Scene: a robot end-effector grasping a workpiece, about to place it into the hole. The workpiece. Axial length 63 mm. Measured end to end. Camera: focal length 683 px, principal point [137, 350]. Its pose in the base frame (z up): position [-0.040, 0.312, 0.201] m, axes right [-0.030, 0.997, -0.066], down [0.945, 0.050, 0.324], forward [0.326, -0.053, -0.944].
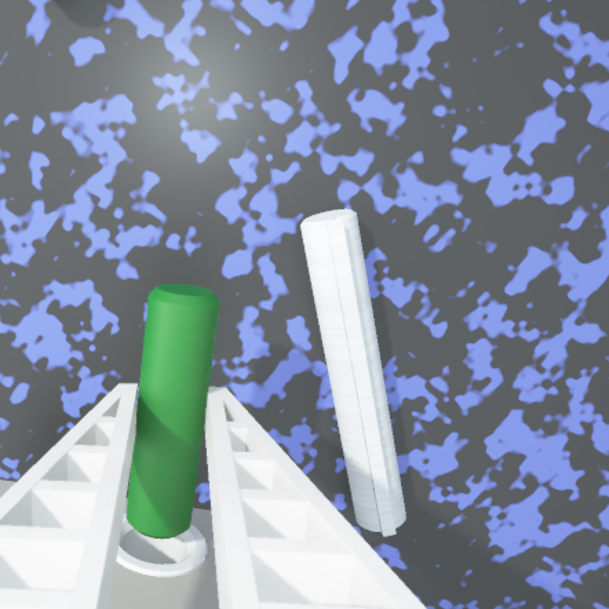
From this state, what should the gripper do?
Swing the workpiece's tail end 2° to the right and 2° nearer to the camera, pivoting on its tip. Then slide it straight in.
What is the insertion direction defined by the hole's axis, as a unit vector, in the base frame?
[1.00, -0.10, 0.00]
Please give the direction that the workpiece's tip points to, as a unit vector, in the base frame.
[1.00, -0.06, 0.04]
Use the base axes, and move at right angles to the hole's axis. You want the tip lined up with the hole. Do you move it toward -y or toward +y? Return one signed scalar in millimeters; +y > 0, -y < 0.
0.1
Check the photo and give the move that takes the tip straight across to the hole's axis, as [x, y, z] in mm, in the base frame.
[0.0, 0.1, 0.1]
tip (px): [157, 525]
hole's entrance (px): [155, 538]
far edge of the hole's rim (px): [158, 520]
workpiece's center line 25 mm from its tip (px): [168, 437]
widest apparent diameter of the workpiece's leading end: 50 px
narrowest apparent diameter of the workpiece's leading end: 26 px
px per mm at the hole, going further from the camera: 2.2
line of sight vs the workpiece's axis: 59°
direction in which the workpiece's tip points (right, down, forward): [-0.09, 0.95, 0.29]
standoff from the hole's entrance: 4.2 mm
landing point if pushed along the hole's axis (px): [155, 538]
